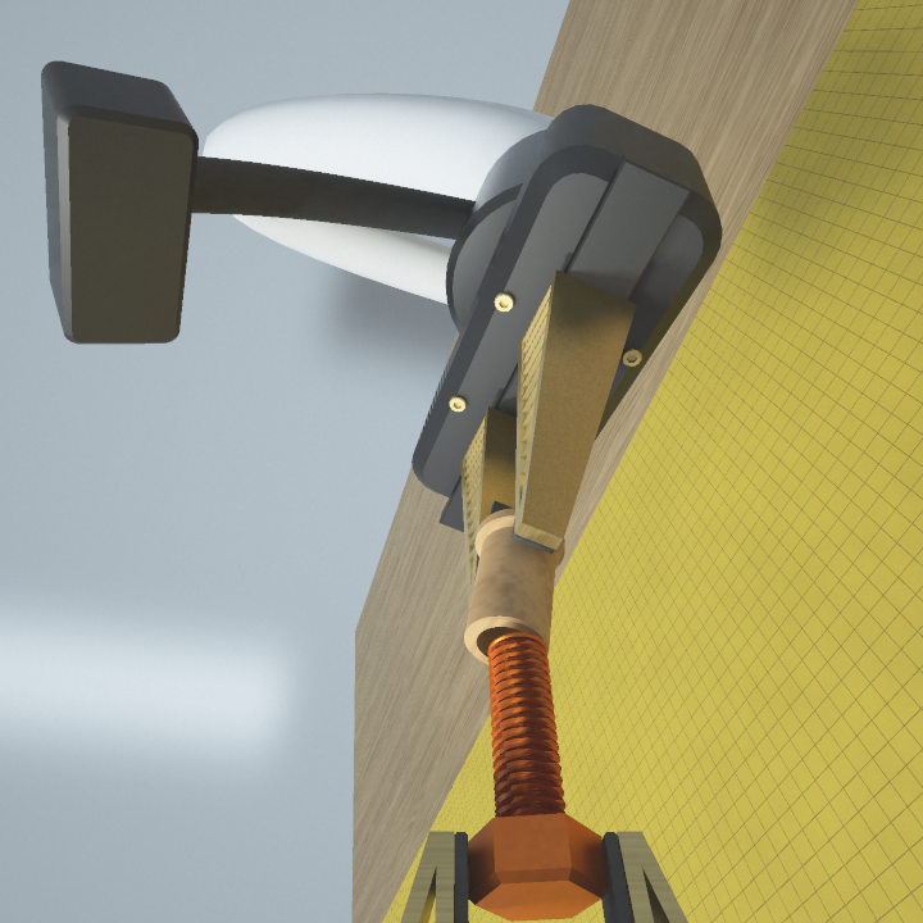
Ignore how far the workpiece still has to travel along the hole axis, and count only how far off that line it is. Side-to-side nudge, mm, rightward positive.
-1.9 mm

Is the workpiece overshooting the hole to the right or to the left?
right

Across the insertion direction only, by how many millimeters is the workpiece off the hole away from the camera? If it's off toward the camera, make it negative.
-2.2 mm

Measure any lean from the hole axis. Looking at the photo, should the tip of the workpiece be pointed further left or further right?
It should be pointed further right.

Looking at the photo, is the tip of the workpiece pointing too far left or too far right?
It's pointing too far left.

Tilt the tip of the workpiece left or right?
Right
